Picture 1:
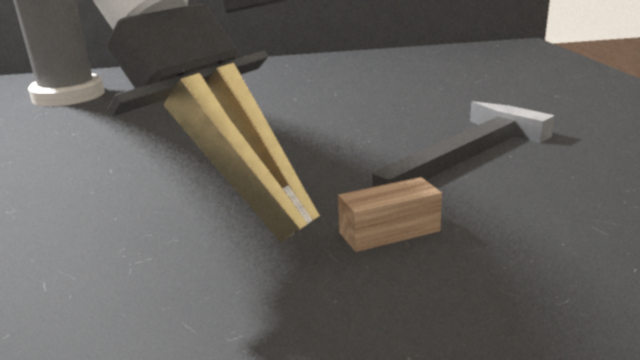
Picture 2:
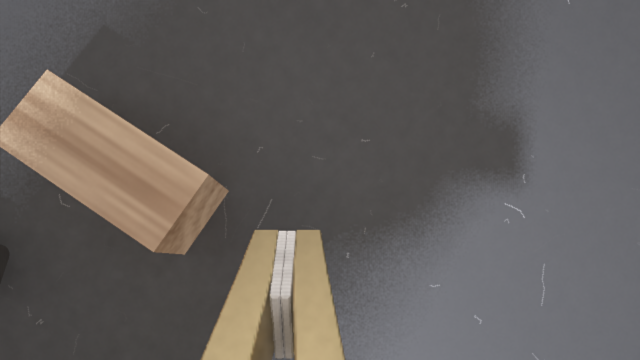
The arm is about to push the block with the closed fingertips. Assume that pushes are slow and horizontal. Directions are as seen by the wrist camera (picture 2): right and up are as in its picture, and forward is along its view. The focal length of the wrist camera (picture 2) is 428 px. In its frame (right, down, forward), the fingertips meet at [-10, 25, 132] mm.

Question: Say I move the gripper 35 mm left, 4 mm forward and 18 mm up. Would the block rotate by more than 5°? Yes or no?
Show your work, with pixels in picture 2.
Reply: The push goes from [288, 260] to [179, 200].
In picture 2, it goes mostly left.
The center of mass is at [120, 167]. Projected to the push's height, it's at [111, 163].
The push's line passes through the center of mass.
Pushing left, through the center of mass, slides it with almost no turn.
Answer: No
